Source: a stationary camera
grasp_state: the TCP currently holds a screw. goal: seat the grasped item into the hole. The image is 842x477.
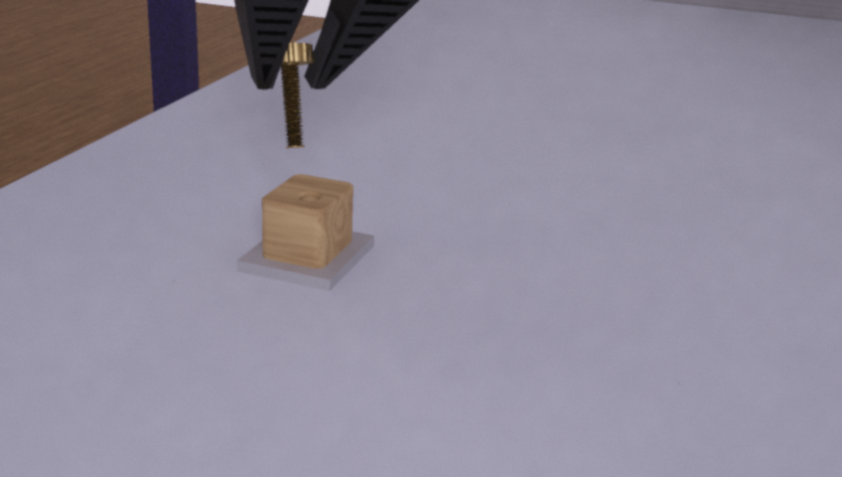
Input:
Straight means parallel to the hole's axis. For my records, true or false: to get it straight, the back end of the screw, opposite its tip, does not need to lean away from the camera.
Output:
True

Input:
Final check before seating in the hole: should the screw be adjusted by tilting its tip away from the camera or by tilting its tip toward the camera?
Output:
It should be adjusted by tilting its tip 20° away from the camera.

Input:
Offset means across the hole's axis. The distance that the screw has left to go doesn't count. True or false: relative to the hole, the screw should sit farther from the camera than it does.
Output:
True

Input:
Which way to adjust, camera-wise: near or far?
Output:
Far.

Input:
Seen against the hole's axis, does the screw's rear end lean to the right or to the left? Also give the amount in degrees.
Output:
4 deg left

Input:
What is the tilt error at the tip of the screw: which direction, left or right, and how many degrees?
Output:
Right, 4°

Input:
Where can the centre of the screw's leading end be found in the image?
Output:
(295, 147)

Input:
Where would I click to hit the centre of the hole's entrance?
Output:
(309, 196)

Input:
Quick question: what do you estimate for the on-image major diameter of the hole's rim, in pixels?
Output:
21

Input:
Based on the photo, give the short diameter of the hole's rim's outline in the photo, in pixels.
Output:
8

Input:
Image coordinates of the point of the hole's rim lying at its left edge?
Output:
(299, 196)

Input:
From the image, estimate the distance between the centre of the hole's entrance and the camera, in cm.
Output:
41.1 cm

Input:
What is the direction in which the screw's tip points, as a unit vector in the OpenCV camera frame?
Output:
[0.06, 1.00, 0.08]

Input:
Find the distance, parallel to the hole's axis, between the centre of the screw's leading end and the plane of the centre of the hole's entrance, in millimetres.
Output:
22 mm

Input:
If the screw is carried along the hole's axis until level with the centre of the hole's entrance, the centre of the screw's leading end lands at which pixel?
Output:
(295, 198)

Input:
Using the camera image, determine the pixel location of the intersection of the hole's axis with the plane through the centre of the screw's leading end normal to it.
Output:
(309, 145)

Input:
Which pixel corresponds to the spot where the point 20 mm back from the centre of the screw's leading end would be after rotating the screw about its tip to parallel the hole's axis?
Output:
(295, 99)

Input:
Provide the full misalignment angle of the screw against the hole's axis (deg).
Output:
21
